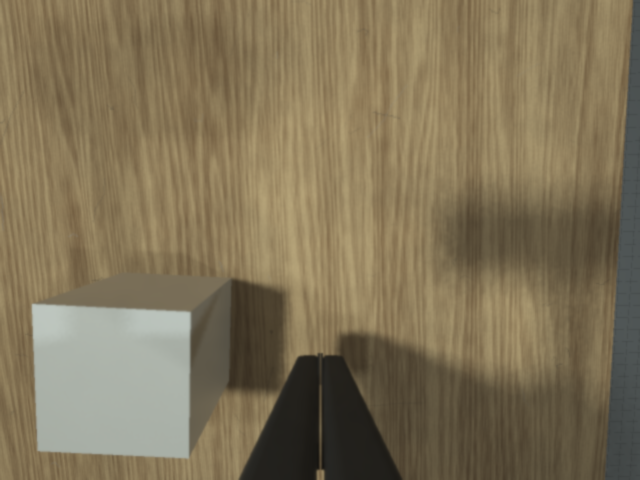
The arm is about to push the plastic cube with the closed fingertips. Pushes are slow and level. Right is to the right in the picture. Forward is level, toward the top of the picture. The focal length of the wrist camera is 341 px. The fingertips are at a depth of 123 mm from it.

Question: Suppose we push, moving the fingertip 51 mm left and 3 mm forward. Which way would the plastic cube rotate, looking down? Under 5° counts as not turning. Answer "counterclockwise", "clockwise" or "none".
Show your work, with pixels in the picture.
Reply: The push goes from (320, 364) to (177, 355).
In the picture, it goes mostly left.
The center of mass is at (150, 350). Projected to the push's height, it's at (144, 355).
The push's line passes through the center of mass.
Pushing left, through the center of mass, slides it with almost no turn.
Answer: none

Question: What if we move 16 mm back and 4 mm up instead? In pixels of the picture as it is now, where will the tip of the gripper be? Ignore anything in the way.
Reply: (320, 413)

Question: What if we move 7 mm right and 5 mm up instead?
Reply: (341, 371)

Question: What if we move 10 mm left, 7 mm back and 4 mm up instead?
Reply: (290, 389)
